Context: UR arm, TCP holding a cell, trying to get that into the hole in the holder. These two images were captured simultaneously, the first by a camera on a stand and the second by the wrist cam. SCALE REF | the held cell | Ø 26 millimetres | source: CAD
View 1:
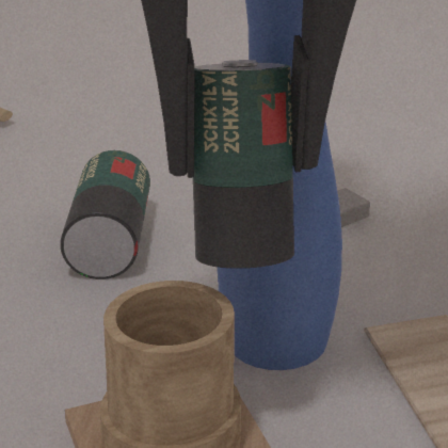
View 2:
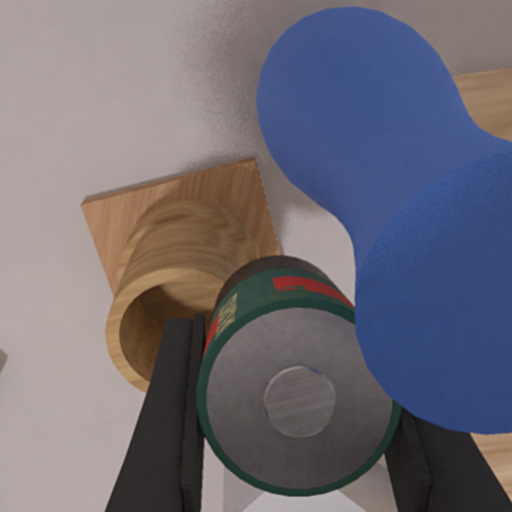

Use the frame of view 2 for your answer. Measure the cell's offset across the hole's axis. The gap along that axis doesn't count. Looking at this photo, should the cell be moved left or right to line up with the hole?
It should be moved left.
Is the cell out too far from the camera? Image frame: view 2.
No
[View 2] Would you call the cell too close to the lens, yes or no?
Yes
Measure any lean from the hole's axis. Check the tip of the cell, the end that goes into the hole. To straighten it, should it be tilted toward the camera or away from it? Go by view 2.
Toward the camera
